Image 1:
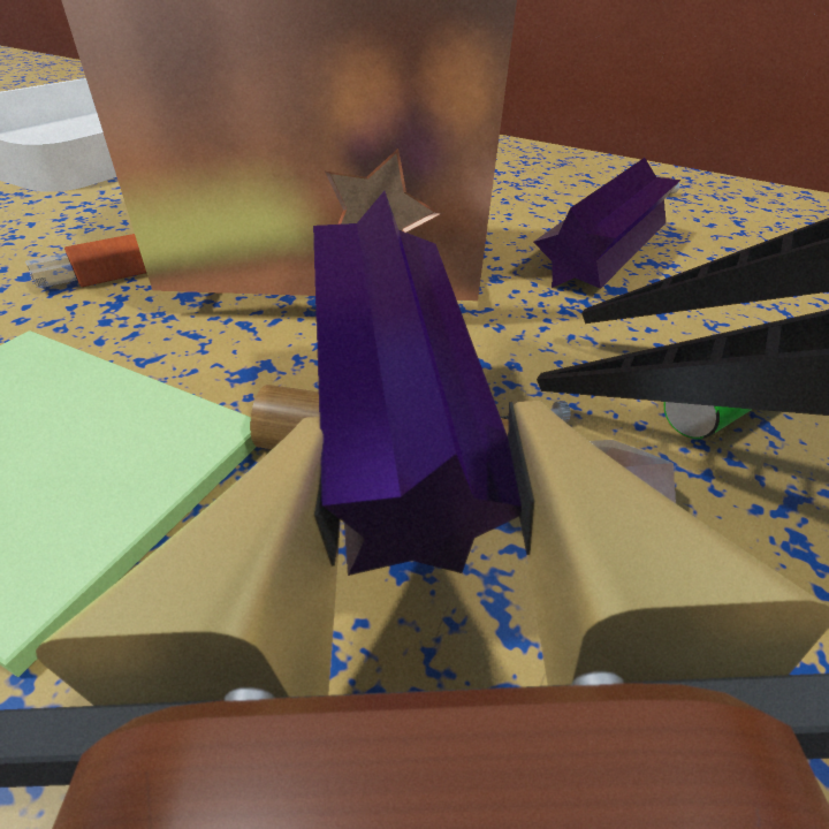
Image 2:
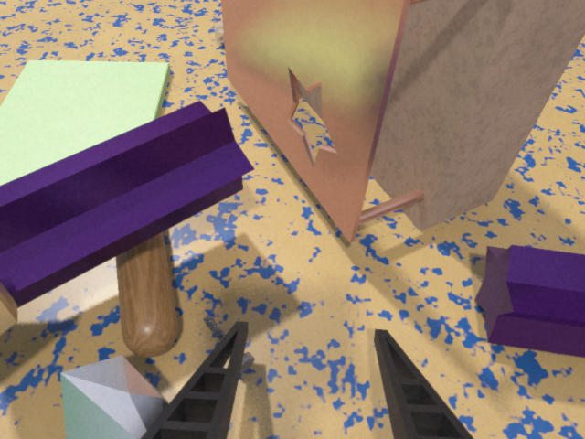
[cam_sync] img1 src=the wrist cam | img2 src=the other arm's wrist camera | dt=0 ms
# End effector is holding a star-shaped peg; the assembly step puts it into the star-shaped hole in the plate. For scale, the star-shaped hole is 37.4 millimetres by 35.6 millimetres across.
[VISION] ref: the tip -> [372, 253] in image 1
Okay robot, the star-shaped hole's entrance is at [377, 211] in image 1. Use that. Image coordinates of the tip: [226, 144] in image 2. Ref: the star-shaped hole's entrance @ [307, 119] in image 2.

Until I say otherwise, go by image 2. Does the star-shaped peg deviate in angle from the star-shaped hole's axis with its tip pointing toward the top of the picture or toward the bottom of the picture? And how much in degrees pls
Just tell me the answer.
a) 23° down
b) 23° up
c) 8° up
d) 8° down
c

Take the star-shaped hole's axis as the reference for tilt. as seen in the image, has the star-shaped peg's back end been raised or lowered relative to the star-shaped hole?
it's been lowered.

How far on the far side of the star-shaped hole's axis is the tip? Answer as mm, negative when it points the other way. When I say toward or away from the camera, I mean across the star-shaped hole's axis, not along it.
0.0

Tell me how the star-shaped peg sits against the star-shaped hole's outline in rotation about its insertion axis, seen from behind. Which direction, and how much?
Counterclockwise, 7 degrees

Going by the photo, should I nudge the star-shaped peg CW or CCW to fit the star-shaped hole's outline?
Nudge it 7° CW.

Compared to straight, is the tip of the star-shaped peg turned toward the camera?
No

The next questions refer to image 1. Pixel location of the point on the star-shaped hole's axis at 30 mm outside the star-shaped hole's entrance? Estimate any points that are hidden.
[373, 248]

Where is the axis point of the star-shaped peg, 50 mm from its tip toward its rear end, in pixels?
[392, 357]

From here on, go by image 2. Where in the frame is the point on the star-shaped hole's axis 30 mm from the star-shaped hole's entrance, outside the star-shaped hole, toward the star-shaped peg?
[236, 141]

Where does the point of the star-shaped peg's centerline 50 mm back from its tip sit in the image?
[93, 207]

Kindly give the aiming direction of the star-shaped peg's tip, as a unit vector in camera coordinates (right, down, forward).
[0.81, -0.47, 0.35]

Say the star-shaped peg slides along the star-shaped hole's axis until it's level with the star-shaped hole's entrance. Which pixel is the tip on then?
[308, 119]

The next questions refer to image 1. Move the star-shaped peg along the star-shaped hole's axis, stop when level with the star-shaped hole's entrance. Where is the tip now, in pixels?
[378, 211]
